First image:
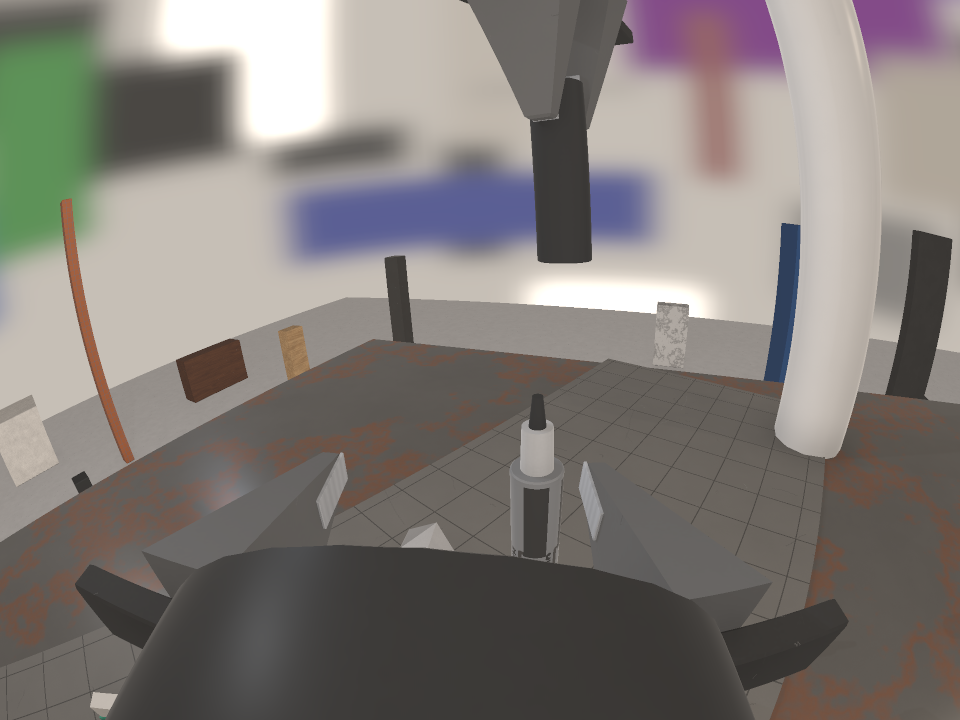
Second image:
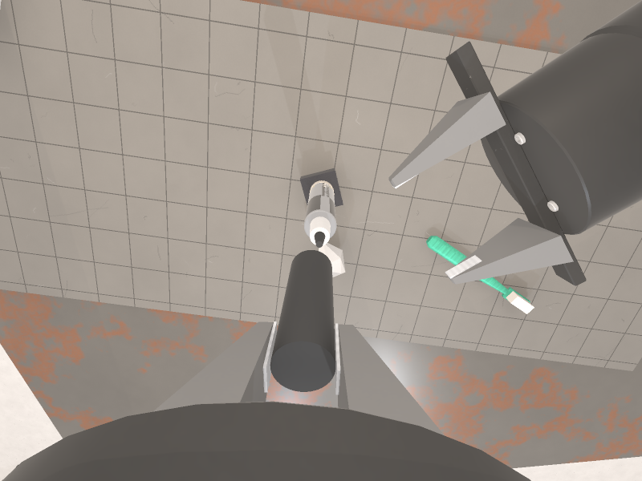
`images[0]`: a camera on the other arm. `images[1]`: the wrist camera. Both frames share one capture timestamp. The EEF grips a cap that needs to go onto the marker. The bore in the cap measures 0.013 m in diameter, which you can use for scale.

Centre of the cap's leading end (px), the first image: [564, 260]
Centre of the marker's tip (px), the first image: [537, 396]
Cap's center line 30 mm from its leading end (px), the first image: [560, 154]
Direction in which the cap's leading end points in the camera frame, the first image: [0.06, 0.94, 0.34]
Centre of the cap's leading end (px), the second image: [311, 268]
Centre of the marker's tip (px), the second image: [319, 244]
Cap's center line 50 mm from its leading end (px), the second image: [303, 365]
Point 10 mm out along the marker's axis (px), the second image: [318, 252]
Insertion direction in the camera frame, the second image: [0.02, -0.38, 0.93]
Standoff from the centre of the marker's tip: 43 mm
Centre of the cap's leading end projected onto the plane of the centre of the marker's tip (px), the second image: [315, 229]
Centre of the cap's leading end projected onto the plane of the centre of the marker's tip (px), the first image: [563, 398]
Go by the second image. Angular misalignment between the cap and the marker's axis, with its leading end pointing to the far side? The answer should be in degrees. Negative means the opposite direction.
-1
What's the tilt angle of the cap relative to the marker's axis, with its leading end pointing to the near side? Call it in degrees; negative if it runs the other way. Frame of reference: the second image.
1
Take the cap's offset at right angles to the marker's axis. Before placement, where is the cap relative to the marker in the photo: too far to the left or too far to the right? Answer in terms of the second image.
It's too far to the left.
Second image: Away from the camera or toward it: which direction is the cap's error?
Toward the camera.
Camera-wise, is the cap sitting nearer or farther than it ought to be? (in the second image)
nearer
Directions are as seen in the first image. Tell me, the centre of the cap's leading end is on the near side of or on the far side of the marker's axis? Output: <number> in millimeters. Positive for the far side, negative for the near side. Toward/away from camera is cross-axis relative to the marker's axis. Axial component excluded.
-2
